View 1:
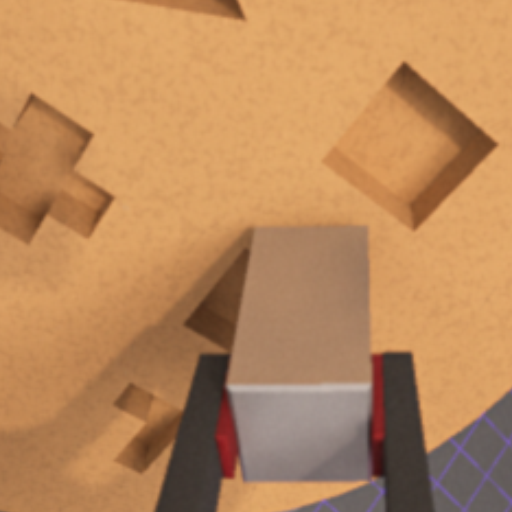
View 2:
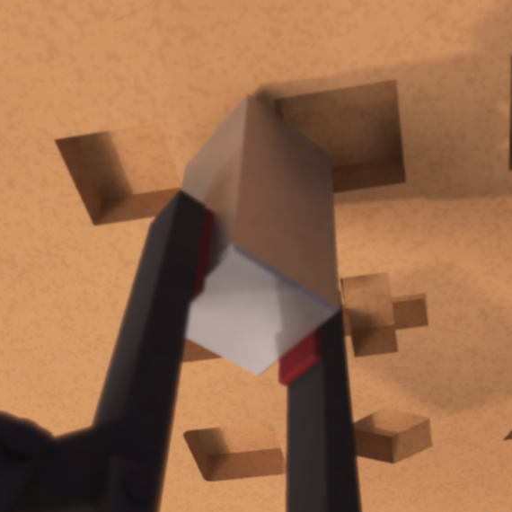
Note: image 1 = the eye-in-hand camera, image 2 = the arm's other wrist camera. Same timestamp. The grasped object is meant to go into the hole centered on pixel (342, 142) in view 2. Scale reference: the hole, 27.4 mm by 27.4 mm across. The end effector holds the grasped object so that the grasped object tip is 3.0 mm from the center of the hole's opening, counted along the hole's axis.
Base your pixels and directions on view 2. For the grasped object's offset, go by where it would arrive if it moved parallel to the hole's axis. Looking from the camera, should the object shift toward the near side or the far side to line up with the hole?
Near side
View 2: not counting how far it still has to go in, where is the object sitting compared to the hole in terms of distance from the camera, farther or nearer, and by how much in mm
farther, 2 mm
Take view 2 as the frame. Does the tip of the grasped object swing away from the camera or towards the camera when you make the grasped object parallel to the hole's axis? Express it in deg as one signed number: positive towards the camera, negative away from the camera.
0
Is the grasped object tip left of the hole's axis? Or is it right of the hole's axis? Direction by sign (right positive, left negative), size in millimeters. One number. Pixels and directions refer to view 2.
-20
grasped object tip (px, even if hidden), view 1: [314, 272]
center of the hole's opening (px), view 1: [261, 318]
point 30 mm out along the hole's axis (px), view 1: [249, 402]
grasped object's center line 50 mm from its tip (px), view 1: [304, 428]
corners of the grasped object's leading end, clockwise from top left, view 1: [259, 228], [364, 227], [365, 313], [269, 314]
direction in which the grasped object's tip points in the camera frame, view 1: [0.00, -0.70, 0.72]
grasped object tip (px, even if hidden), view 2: [257, 158]
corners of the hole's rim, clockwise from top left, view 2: [273, 99], [396, 79], [406, 182], [295, 199]
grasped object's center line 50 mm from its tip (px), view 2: [247, 307]
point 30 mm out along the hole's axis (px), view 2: [348, 221]
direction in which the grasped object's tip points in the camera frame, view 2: [0.00, -0.69, 0.72]
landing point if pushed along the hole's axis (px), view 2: [258, 151]
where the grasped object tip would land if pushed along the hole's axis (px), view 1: [315, 265]
